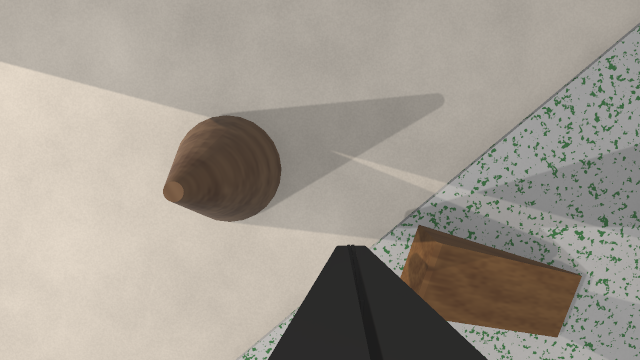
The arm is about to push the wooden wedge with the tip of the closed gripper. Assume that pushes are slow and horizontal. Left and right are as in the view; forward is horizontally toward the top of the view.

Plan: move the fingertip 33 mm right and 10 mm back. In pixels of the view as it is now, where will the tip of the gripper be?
[445, 279]

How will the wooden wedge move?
It slides along with almost no turn.

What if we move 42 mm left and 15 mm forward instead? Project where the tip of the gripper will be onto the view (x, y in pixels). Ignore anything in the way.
[227, 208]
